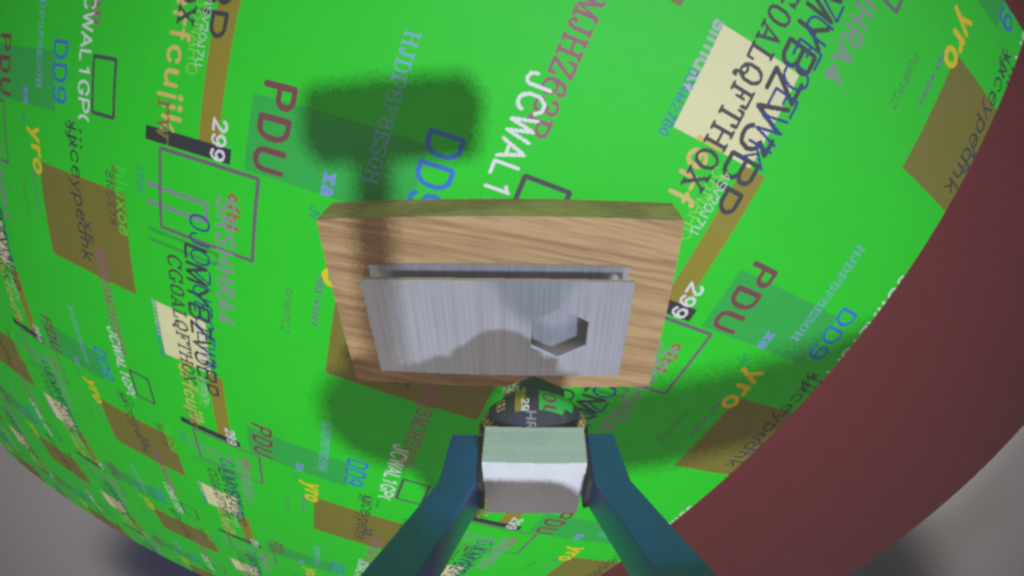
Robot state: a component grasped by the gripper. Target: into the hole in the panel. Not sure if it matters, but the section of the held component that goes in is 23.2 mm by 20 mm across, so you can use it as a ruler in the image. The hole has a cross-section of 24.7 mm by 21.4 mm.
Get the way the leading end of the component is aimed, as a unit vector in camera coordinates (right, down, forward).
[0.03, -0.54, 0.84]
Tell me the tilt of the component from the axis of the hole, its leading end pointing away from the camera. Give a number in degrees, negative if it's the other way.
0
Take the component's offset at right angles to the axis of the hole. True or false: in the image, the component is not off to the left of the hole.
False
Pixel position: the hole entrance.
(559, 334)
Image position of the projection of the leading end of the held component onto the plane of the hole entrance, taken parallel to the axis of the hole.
(533, 345)
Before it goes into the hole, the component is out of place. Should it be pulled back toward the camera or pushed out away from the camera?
Pulled back
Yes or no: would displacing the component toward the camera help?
Yes
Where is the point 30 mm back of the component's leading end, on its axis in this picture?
(533, 471)
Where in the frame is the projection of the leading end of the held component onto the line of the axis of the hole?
(563, 387)
